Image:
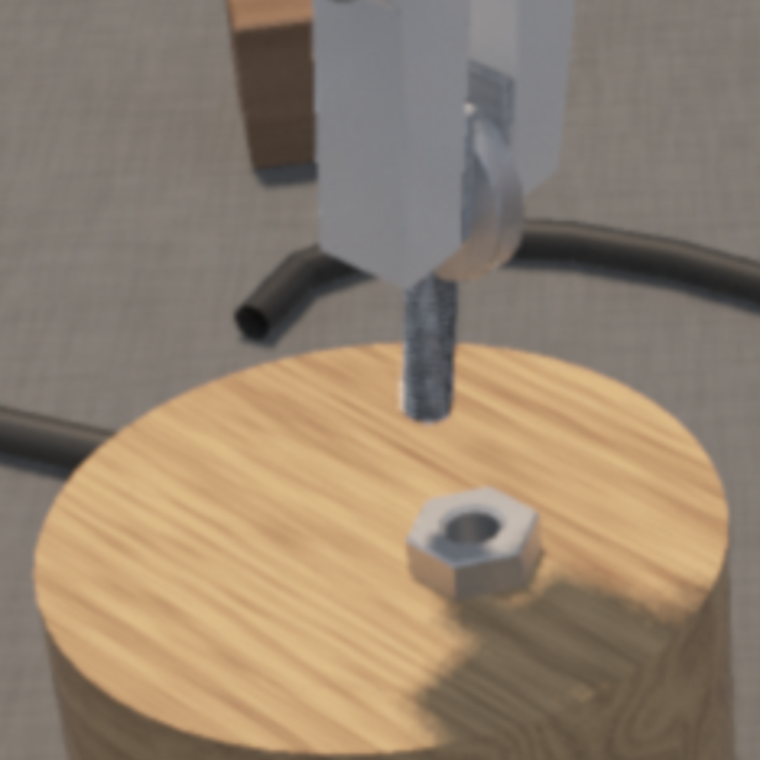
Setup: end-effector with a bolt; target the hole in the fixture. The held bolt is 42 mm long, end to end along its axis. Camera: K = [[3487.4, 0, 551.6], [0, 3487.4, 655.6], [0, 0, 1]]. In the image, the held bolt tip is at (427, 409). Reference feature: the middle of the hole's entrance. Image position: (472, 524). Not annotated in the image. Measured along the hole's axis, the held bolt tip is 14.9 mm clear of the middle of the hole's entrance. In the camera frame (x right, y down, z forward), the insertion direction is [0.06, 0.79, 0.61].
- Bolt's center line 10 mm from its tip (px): (429, 338)
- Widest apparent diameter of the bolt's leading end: 52 px
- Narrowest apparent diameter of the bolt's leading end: 33 px
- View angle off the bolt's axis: 50.7°
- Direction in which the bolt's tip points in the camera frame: [-0.06, 0.73, 0.68]
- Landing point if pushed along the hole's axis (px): (437, 517)
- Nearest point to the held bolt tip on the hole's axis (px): (462, 415)

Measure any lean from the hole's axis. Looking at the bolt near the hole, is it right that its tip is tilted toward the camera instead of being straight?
No

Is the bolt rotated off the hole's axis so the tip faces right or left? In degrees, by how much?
6.0° left

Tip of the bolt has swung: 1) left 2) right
1
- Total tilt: 8.3°
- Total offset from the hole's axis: 4.3 mm
